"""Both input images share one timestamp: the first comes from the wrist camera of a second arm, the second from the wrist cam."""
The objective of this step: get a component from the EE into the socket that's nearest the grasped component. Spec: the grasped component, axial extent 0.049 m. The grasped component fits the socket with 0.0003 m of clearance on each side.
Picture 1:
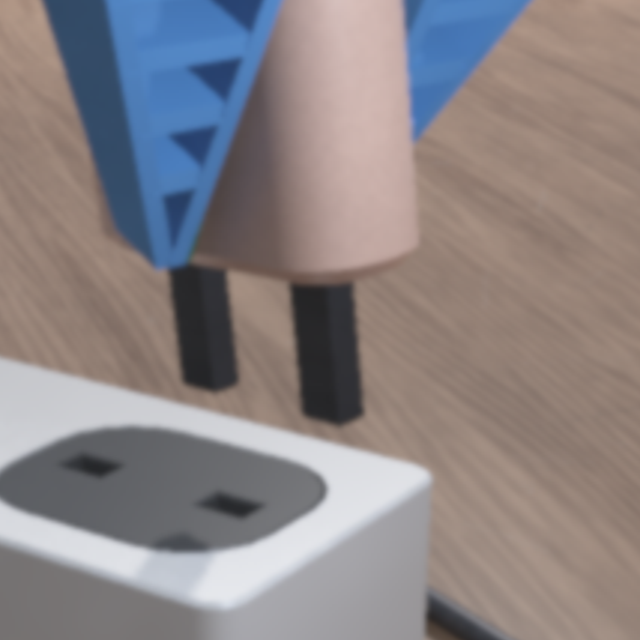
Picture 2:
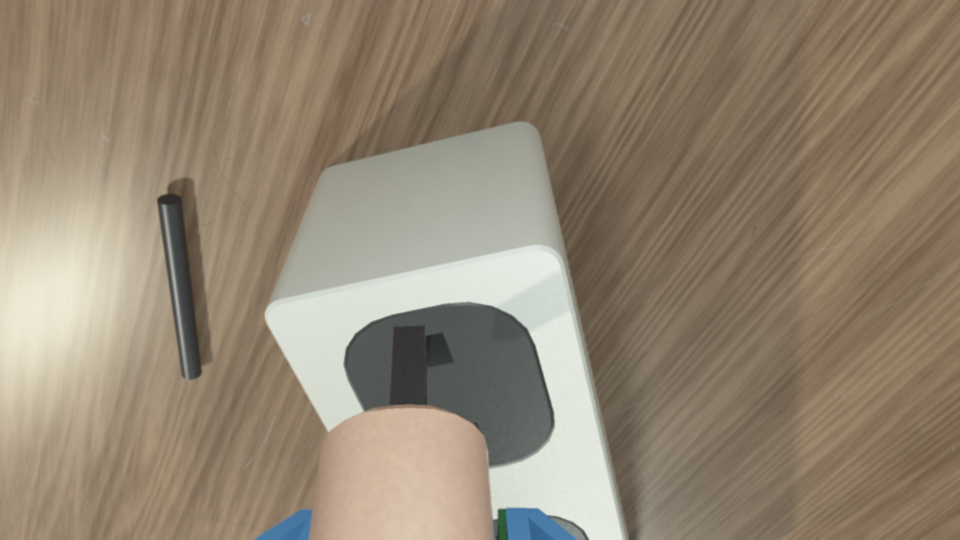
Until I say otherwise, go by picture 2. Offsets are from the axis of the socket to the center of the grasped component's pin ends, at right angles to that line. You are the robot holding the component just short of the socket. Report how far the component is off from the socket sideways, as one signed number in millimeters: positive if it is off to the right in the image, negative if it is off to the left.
-5.9 mm
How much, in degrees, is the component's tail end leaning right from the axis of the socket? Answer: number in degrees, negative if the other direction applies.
+3
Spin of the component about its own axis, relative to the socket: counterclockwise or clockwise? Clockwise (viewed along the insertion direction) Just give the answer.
clockwise
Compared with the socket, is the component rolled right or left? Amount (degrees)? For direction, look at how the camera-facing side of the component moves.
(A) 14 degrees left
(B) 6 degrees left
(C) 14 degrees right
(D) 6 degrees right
C
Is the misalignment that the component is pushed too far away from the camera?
No
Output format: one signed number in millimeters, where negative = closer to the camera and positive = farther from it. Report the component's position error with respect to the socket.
-15.5
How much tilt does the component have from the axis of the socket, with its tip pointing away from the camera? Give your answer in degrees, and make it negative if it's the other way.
-6
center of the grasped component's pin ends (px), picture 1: (270, 402)
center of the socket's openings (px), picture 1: (158, 484)
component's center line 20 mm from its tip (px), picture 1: (252, 234)
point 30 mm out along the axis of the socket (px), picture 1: (153, 250)
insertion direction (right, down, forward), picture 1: [-0.01, 0.88, 0.48]
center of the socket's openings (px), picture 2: (453, 397)
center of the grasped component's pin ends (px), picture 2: (416, 392)
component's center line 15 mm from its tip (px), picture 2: (414, 486)
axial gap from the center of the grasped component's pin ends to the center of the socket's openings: 14.5 mm
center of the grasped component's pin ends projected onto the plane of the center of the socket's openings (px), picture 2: (422, 327)
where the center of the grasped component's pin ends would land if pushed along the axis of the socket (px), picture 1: (269, 514)
